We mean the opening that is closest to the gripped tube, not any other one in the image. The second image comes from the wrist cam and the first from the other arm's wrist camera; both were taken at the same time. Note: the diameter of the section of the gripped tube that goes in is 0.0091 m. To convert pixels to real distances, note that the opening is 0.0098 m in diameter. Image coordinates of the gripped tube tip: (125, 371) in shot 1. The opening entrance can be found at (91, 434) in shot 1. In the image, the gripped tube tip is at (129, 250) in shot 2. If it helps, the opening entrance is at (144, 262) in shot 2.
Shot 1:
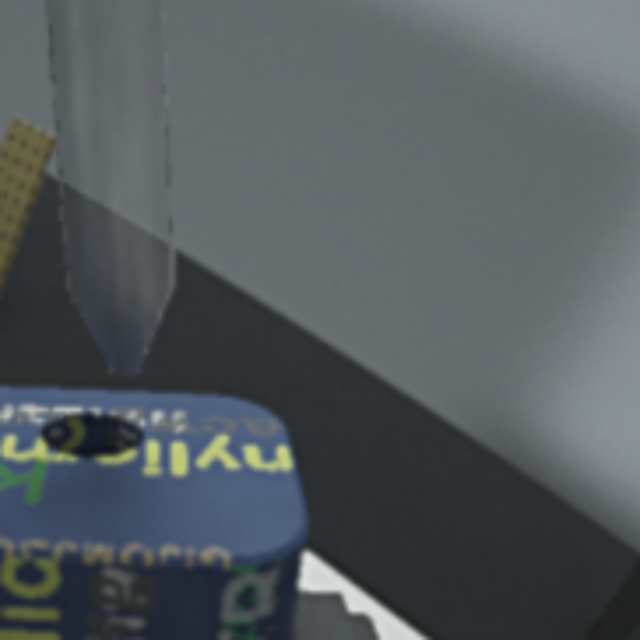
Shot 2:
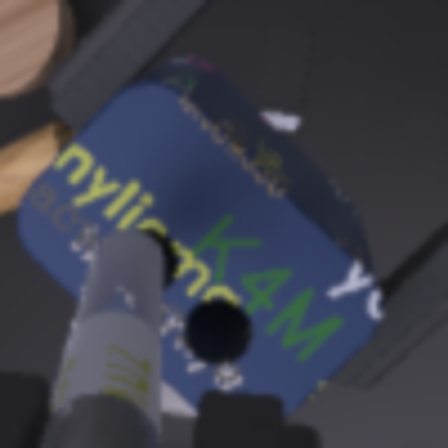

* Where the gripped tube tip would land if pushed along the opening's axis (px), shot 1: (123, 443)
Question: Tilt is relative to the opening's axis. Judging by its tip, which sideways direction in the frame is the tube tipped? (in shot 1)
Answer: Right
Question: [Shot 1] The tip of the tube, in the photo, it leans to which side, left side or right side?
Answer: right
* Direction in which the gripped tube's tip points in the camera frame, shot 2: [-0.08, -0.20, 0.98]
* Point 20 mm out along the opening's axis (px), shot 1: (94, 224)
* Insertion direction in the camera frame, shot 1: [-0.02, 0.89, 0.45]
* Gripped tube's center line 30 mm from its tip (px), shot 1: (106, 28)
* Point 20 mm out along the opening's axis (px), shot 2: (124, 299)
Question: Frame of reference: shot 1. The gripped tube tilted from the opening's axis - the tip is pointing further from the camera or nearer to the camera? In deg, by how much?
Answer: Further, 4 degrees
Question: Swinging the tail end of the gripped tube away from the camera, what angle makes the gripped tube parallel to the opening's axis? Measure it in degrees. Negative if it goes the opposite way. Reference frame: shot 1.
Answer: 4
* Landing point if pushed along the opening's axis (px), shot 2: (136, 238)
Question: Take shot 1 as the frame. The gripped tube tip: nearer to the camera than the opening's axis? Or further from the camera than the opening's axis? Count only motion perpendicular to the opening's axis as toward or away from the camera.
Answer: Nearer
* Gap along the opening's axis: 7.2 mm
